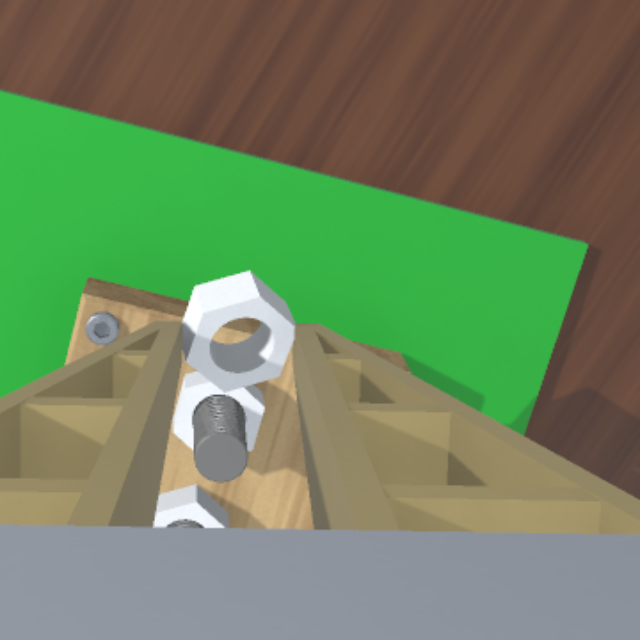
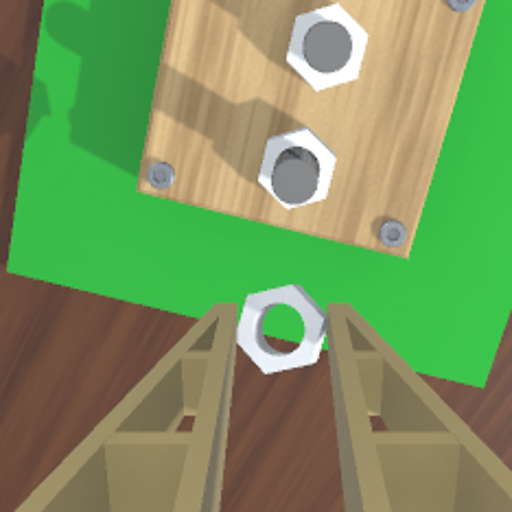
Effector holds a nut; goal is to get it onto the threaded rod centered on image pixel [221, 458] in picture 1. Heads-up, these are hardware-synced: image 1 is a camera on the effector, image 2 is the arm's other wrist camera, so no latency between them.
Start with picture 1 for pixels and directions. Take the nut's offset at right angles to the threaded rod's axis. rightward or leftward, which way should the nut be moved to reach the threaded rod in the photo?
leftward
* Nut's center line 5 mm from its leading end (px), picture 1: (237, 333)
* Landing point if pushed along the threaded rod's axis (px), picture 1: (230, 302)
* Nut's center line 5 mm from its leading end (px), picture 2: (282, 328)

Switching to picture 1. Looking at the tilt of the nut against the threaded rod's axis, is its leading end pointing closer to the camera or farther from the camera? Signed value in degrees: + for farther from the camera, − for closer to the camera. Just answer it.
-17

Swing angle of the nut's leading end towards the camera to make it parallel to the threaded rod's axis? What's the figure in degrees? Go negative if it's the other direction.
-17

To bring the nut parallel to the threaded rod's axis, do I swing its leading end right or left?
Right
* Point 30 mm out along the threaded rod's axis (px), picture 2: (288, 207)
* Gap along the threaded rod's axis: 8.9 mm
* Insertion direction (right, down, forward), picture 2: [0.04, -0.32, 0.95]
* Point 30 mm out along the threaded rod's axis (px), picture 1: (225, 538)
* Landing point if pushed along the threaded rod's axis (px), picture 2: (288, 315)
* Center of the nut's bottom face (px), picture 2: (287, 328)

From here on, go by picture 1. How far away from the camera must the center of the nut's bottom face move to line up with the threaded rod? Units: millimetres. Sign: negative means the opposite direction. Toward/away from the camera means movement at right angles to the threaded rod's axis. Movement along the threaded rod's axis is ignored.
28.6
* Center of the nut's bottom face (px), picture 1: (232, 317)
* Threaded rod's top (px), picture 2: (294, 181)

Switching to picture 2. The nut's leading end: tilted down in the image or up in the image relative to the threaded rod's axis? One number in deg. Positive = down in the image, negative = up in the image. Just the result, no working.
16

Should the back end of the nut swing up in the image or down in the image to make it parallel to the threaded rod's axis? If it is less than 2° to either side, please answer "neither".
Down
